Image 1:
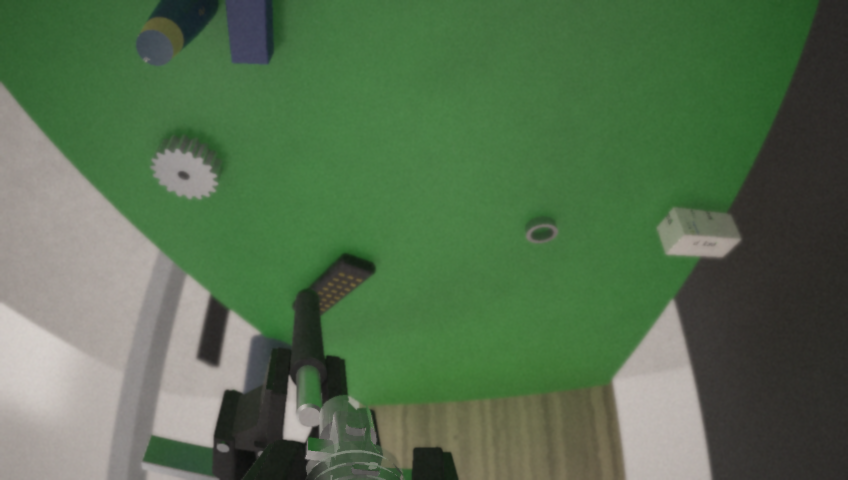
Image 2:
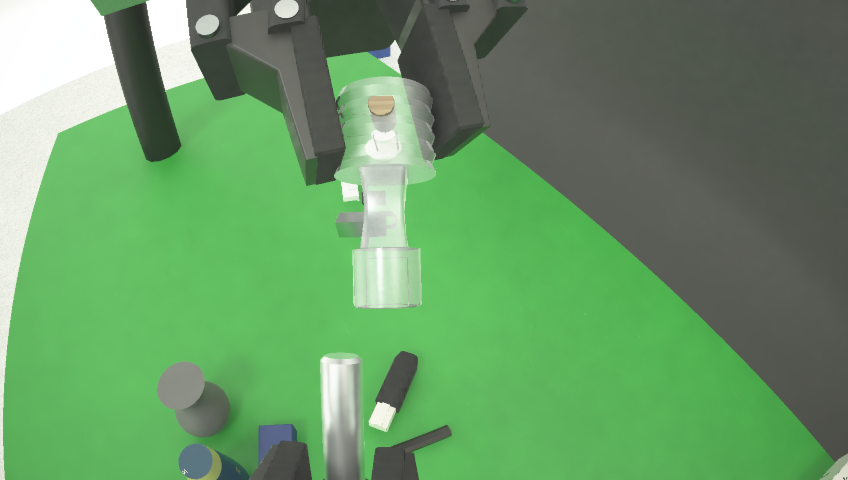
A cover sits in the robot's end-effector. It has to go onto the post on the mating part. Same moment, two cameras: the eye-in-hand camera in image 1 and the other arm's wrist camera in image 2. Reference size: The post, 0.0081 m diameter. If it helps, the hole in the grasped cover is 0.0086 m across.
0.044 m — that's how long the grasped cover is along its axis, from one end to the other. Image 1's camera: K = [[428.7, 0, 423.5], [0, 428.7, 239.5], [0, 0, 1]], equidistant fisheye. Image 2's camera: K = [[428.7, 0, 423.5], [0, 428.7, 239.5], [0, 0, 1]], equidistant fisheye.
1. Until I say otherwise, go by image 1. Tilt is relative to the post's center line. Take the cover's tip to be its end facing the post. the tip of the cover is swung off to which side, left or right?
right
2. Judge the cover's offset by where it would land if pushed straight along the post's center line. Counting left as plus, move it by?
10 mm
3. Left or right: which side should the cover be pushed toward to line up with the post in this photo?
left
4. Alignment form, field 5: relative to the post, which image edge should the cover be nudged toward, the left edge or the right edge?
Left edge
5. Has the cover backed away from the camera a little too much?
No
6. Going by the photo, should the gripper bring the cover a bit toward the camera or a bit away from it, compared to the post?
A bit away from the camera, 5 mm.
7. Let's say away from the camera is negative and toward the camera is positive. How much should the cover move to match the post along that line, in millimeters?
-5 mm
